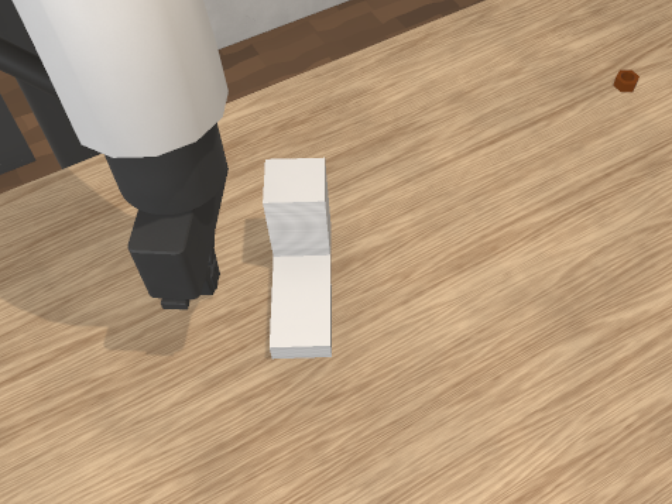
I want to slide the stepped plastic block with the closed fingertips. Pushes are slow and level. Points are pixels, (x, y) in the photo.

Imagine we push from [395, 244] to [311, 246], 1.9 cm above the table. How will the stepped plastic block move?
It slides along with almost no turn.
